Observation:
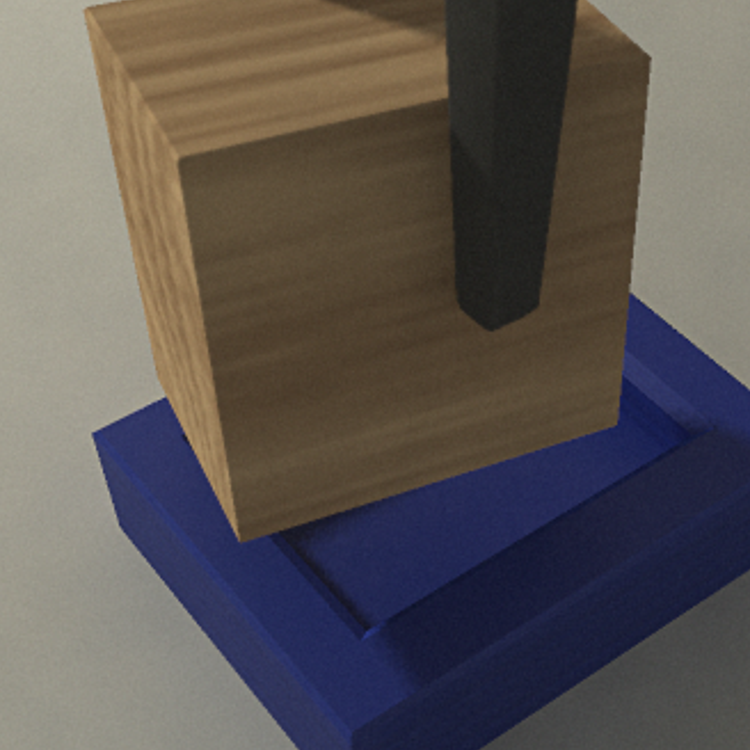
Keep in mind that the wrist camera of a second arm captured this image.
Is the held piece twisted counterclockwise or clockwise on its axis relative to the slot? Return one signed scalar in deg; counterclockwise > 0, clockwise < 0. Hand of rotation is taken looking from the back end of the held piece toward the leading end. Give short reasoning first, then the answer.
Across its leading end, its midline runs from [196, 457] to [557, 352]
Matched to the slot, that would run from [215, 483] to [535, 331]
So it's rolled about 12° clockwise
Final answer: -12
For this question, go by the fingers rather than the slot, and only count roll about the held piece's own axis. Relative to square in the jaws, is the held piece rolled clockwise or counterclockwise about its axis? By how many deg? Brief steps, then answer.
Across its leading end, its midline runs from [196, 457] to [557, 352]
Square in the fingers, that would run from [215, 483] to [535, 331]
So it's rolled about 12° clockwise
Final answer: 12° clockwise
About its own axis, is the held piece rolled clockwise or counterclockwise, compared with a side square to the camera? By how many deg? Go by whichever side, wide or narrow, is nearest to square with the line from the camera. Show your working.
Across its leading end, its midline runs from [196, 457] to [557, 352]
Square to the camera, that would run from [187, 412] to [577, 393]
So it's rolled about 20° counterclockwise
Final answer: 20° counterclockwise
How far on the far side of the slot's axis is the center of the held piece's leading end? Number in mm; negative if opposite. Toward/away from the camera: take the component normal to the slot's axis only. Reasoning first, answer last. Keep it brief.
Leading end at [384, 403], slot at [450, 431]
Gap along the axis ≈ 9.9 mm
Pushed straight in, it lands at [388, 459]
Its miss has a component of 25.1 px toward the camera
Scale that way ≈ 5.89 px/mm
Offset = 25.1 / 5.89 = 4.3 mm
Final answer: -4.3
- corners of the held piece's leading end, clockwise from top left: [157, 379], [503, 285], [617, 427], [240, 545]
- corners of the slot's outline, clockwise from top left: [202, 438], [520, 276], [694, 424], [365, 621]
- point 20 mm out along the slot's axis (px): [448, 312]
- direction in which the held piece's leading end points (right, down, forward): [-0.02, 0.69, 0.72]
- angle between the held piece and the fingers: 0°
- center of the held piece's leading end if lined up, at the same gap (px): [449, 375]
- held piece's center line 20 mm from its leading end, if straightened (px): [375, 272]
